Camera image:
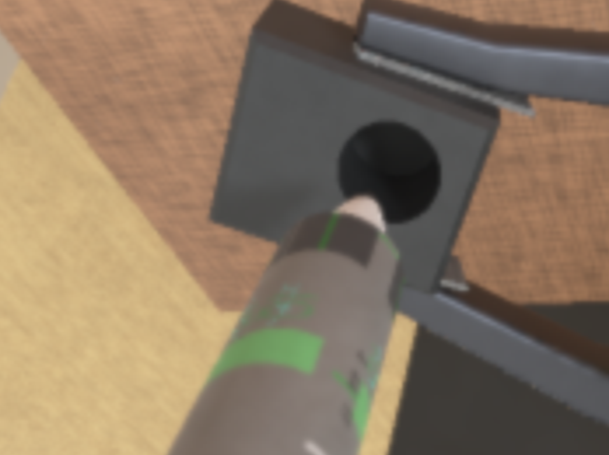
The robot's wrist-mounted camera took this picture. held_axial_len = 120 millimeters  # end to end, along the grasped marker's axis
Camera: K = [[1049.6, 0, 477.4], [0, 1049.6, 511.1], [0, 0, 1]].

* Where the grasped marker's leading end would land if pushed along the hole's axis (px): (377, 156)
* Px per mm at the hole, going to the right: 5.9
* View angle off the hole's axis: 19°
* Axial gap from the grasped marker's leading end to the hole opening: 19.6 mm
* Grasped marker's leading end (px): (369, 196)
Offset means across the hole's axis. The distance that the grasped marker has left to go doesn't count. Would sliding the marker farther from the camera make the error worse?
No
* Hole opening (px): (389, 174)
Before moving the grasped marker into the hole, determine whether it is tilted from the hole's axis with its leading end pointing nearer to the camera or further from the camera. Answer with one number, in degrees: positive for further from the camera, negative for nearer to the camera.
-1
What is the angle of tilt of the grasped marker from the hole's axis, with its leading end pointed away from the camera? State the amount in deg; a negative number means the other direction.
-1
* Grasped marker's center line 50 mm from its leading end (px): (311, 345)
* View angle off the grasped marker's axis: 21°
